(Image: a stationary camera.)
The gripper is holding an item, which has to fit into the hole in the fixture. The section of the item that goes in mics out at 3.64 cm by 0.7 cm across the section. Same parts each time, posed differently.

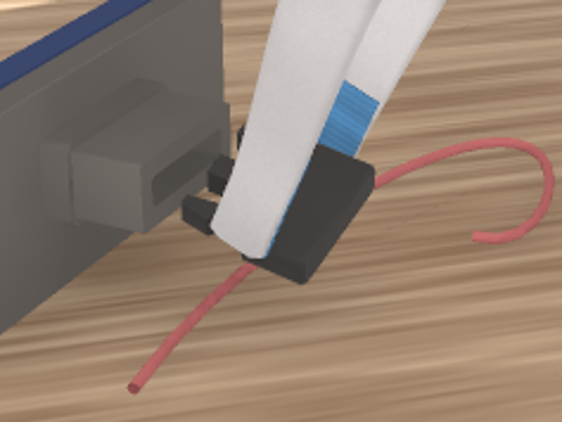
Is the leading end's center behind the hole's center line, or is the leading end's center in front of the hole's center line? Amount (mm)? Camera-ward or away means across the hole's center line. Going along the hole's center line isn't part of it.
behind, 0.5 mm

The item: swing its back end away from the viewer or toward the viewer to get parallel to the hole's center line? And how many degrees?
toward, 5°
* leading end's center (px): (213, 171)
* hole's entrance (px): (188, 166)
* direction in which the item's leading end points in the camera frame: [-0.90, -0.41, 0.17]

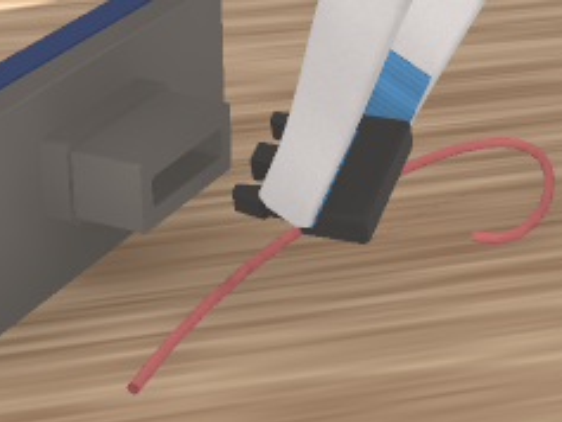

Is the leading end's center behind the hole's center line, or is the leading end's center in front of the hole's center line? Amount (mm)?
behind, 10.8 mm

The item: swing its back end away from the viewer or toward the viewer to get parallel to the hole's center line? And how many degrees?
toward, 5°

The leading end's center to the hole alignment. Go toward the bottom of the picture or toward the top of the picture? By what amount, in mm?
down, 5.0 mm
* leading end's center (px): (255, 160)
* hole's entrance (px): (188, 166)
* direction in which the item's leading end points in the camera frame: [-0.96, -0.19, 0.21]

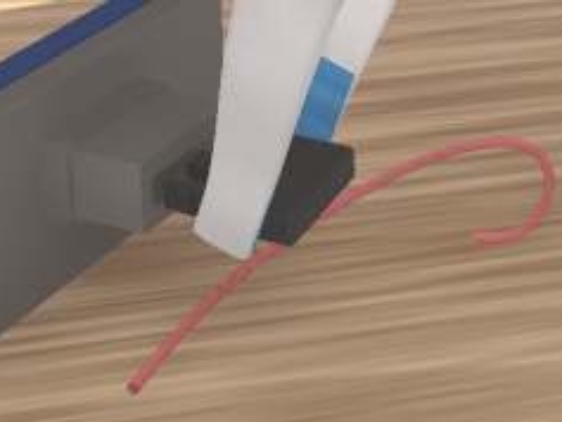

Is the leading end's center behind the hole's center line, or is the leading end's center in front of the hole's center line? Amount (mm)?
in front, 0.5 mm

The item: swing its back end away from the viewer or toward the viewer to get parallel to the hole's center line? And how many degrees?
toward, 1°

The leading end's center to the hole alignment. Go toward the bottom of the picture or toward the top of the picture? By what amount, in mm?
down, 0.1 mm
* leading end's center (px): (193, 167)
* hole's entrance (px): (188, 166)
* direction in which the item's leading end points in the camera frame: [-0.93, -0.25, 0.27]

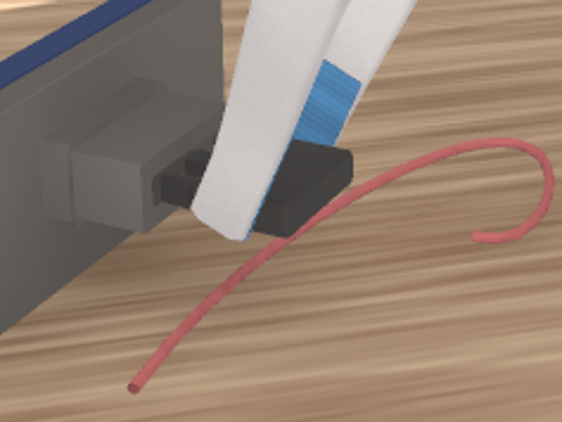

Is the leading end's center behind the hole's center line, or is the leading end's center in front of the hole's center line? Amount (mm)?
in front, 0.4 mm

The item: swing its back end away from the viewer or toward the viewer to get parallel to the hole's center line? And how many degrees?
0°

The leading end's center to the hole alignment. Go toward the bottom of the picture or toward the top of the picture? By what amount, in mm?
down, 0.2 mm
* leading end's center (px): (191, 166)
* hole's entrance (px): (188, 166)
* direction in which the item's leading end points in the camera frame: [-0.93, -0.25, 0.28]

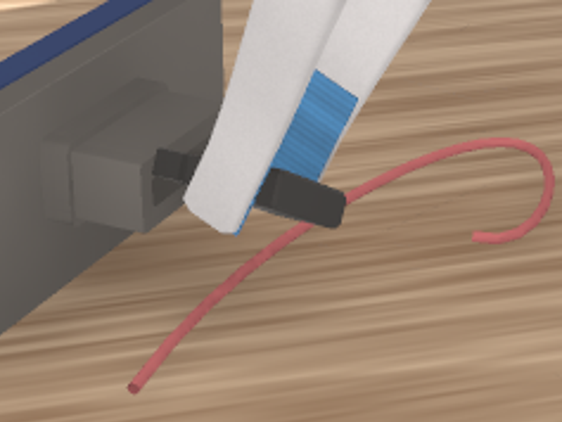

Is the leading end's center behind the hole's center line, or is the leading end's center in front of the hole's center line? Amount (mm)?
in front, 2.8 mm

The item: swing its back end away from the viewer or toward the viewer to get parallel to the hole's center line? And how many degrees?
away, 3°

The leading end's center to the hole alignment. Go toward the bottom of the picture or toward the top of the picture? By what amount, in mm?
up, 1.3 mm
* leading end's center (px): (186, 171)
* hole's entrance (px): (188, 166)
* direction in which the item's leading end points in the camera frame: [-0.90, -0.27, 0.33]

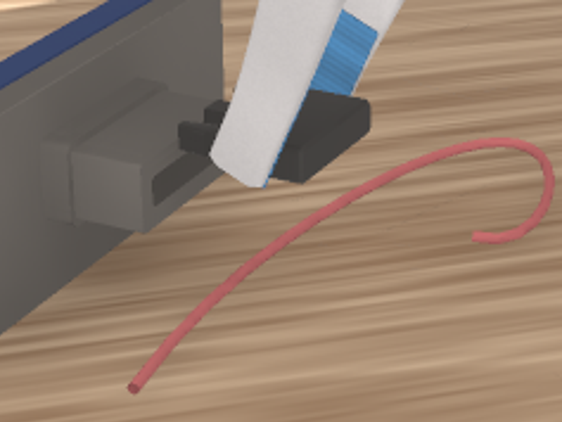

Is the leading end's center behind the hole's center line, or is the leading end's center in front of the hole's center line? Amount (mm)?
behind, 6.3 mm

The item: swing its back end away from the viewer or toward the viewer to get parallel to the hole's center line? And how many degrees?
away, 2°

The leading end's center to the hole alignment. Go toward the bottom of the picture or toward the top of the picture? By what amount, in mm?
down, 13.8 mm
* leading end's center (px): (210, 116)
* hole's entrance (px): (188, 166)
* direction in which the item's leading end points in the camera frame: [-0.92, -0.25, 0.32]

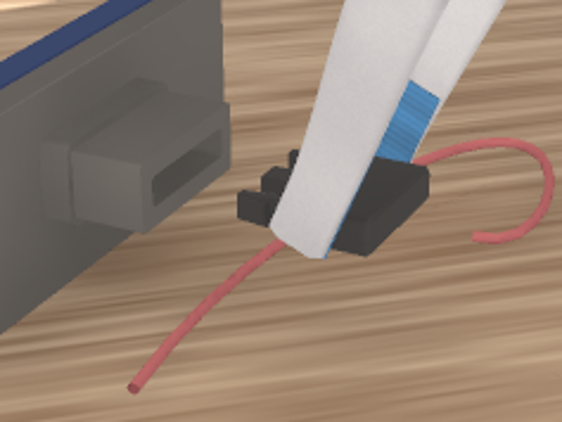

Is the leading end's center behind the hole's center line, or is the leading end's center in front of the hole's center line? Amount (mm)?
0.0 mm

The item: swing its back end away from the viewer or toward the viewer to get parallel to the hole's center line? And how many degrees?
0°

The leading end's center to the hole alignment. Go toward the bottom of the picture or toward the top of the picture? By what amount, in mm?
0.0 mm
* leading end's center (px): (266, 183)
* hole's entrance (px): (188, 166)
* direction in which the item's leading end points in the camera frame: [-0.93, -0.25, 0.28]

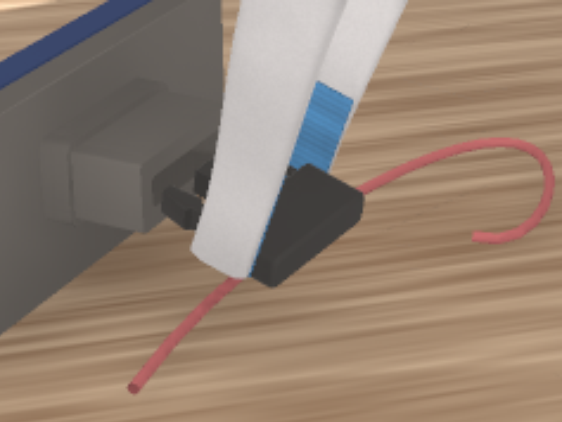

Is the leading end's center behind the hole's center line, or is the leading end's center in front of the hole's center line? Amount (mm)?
in front, 7.4 mm

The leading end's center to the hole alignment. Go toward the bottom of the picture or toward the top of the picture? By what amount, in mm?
up, 1.2 mm
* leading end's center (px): (201, 174)
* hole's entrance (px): (188, 166)
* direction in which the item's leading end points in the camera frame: [-0.83, -0.50, 0.25]
